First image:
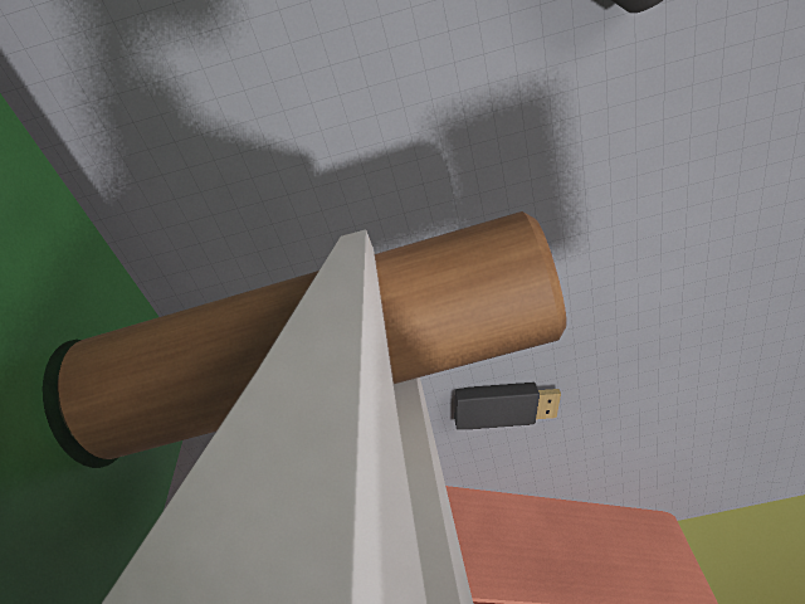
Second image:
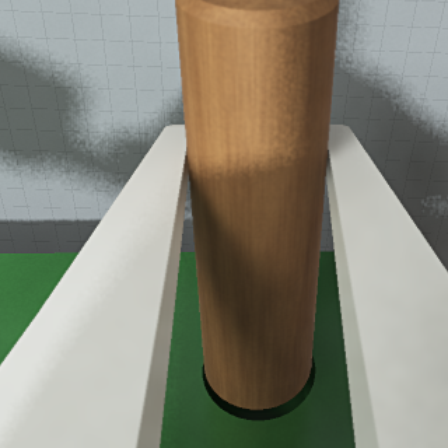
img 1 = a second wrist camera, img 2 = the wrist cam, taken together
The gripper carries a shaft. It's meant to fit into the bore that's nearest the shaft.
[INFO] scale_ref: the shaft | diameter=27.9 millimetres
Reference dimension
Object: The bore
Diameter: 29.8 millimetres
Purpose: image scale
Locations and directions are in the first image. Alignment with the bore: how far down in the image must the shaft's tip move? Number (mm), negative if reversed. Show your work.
Leading end at [95, 399], bore at [91, 402]
Gap along the axis ≈ 1.1 mm
Pushed straight in, it lands at [91, 401]
Its miss has a component of 1.3 px up in the image
Scale that way ≈ 4.38 px/mm
Offset = 1.3 / 4.38 = 0.3 mm
So: 0.3
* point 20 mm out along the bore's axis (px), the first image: [171, 380]
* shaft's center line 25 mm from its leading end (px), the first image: [195, 371]
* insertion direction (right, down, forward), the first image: [-0.96, 0.27, 0.11]
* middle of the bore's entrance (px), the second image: [259, 367]
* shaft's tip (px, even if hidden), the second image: [257, 365]
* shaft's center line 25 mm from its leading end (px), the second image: [257, 301]
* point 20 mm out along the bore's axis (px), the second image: [259, 318]
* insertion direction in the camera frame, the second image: [-0.02, 0.82, 0.58]
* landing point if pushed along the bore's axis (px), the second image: [257, 367]
